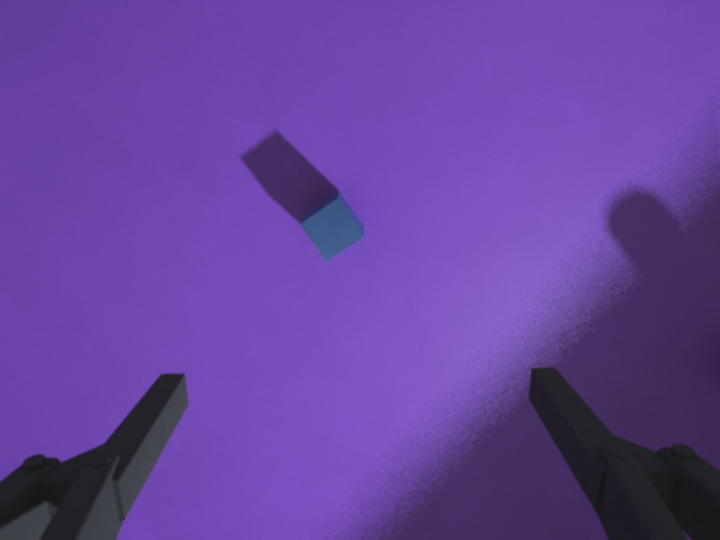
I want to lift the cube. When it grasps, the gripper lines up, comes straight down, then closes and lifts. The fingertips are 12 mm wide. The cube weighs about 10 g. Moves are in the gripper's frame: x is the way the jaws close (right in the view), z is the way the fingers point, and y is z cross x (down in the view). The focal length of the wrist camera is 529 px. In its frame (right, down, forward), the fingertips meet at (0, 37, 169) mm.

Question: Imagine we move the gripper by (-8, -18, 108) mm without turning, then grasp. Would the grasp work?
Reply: No.

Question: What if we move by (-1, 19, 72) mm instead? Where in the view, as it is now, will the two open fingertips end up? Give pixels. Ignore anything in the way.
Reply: (235, 346) and (474, 342)

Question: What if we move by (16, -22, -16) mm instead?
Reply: (217, 348) and (609, 342)

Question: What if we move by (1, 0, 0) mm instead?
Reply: (189, 389) and (532, 384)

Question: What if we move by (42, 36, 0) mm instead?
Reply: (321, 482) and (642, 476)

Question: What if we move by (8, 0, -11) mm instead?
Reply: (201, 408) and (567, 402)

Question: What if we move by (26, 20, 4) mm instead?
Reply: (272, 435) and (596, 430)

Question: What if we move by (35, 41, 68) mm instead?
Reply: (315, 390) and (550, 387)

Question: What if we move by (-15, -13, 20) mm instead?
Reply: (157, 326) and (473, 321)
